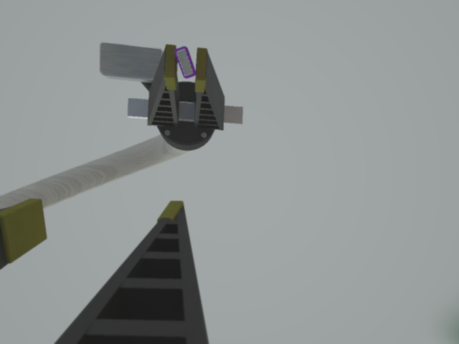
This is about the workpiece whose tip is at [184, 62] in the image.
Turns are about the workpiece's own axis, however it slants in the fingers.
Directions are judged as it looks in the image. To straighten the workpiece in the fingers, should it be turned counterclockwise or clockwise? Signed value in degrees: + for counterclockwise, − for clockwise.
-23

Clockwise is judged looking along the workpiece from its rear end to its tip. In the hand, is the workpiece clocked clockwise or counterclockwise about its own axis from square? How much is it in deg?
23° clockwise
